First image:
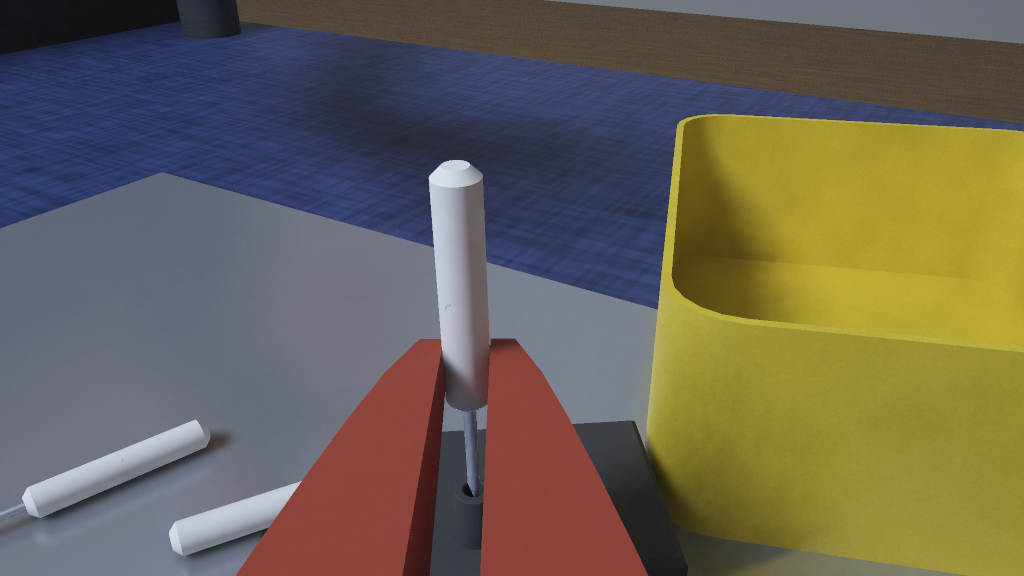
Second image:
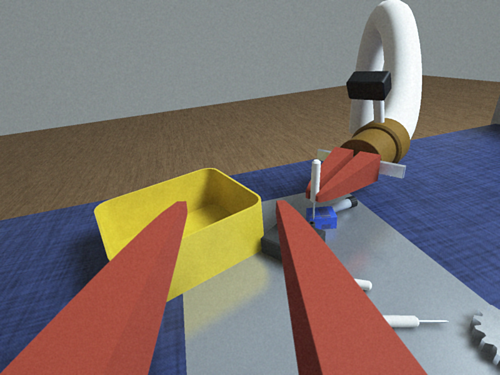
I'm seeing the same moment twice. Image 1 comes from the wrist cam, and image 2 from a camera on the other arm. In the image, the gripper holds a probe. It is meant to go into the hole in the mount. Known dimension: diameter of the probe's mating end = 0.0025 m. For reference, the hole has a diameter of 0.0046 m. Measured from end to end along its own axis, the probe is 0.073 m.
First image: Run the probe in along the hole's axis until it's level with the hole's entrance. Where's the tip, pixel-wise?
(474, 502)
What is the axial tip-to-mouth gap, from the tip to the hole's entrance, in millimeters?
1.7 mm
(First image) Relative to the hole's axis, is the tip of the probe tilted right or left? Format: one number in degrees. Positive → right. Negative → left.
1.1
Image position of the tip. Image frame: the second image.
(313, 219)
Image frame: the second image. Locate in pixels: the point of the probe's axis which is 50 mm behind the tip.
(315, 180)
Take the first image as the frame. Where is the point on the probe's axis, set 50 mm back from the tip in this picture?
(462, 288)
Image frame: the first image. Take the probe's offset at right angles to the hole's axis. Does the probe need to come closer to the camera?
No.
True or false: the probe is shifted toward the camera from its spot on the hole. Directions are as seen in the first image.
True
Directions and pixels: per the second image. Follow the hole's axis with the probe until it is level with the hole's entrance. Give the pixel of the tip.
(313, 221)
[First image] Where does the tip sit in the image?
(474, 495)
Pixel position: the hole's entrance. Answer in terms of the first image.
(474, 488)
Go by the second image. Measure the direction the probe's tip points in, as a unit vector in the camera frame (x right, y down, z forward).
[0.06, 0.89, 0.45]
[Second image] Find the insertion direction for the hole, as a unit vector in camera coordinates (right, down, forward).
[0.10, 0.89, 0.45]
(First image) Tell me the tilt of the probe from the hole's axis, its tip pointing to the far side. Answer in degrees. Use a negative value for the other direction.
1.7
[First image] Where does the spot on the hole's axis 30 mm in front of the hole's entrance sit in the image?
(470, 372)
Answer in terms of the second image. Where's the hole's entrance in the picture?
(311, 222)
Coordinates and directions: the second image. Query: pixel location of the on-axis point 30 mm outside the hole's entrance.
(311, 200)
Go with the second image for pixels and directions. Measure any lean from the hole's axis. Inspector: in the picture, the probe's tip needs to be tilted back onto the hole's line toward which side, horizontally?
Right
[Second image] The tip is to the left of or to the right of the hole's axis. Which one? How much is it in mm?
right, 1.9 mm
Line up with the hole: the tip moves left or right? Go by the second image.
left
